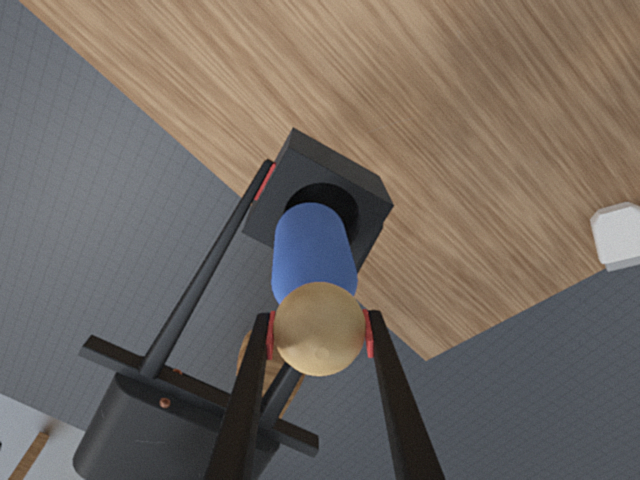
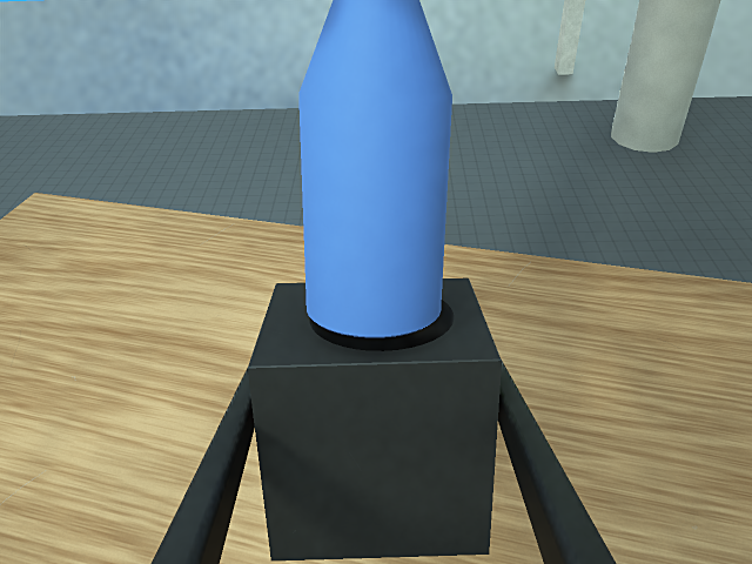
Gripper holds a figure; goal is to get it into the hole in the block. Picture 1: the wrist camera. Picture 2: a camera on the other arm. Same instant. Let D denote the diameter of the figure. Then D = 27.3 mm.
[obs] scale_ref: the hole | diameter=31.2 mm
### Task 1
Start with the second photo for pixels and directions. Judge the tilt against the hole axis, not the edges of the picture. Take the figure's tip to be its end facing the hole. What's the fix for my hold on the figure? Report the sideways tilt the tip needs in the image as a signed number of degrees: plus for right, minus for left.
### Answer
2°
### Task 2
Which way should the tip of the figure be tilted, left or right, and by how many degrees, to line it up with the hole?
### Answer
Right, 2 degrees
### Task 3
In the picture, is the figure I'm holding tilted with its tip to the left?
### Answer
Yes
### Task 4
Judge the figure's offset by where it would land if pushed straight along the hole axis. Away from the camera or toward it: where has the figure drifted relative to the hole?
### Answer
Toward it
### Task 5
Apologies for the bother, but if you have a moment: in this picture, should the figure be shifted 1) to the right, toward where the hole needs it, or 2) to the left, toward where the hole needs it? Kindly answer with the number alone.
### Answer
1
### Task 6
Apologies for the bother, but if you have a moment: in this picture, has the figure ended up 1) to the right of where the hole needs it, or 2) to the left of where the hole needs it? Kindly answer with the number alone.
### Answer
2
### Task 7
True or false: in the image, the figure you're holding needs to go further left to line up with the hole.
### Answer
False
